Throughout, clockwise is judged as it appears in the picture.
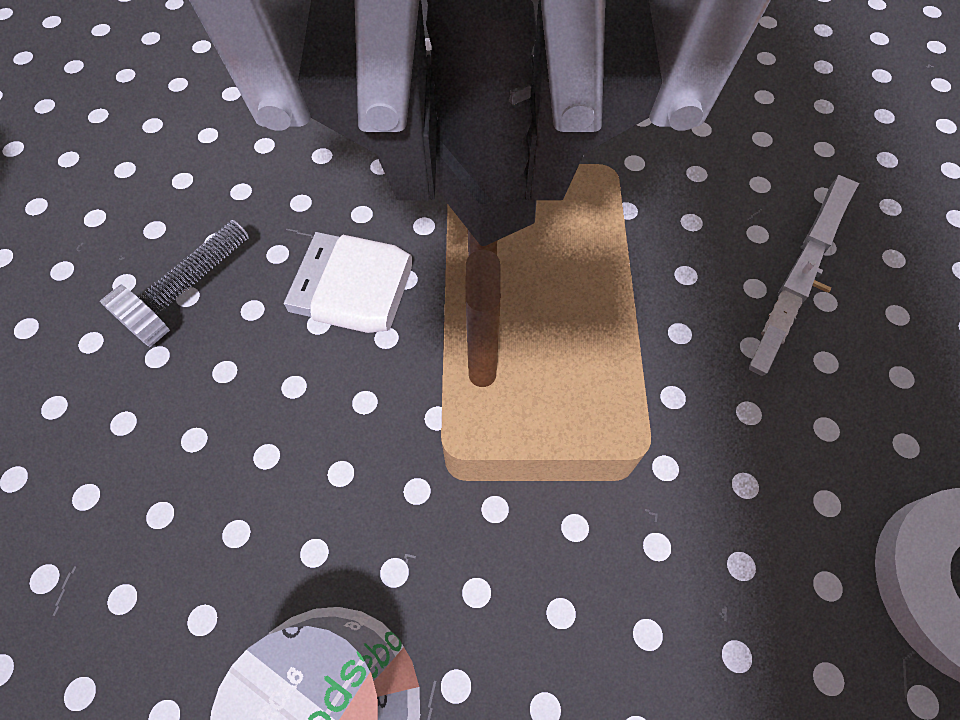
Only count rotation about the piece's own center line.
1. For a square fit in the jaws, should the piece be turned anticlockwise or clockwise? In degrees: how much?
31 deg clockwise

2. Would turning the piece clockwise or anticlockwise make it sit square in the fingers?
Clockwise
